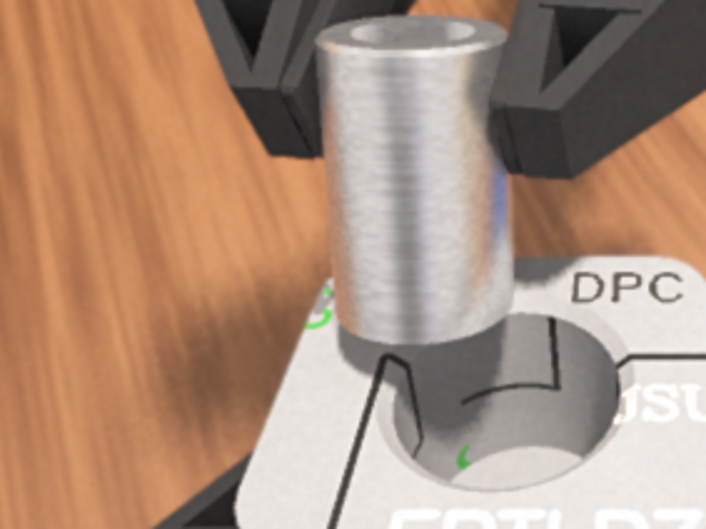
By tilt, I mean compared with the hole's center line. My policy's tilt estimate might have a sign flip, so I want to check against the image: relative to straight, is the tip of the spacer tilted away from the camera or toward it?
The tip is tilted toward the camera.
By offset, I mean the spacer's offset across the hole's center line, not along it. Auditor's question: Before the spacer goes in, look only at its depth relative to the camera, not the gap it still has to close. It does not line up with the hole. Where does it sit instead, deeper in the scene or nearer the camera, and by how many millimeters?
Deeper in the scene, 6.9 mm
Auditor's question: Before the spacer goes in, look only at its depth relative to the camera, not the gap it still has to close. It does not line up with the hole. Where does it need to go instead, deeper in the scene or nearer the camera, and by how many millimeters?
Nearer the camera, 6.9 mm
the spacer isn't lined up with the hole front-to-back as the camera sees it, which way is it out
back, away from the camera
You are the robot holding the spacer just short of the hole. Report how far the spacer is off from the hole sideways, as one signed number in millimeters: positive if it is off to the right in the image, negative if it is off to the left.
-5.9 mm
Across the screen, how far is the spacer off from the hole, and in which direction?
5.9 mm to the left
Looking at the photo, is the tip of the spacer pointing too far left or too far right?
It's pointing too far left.
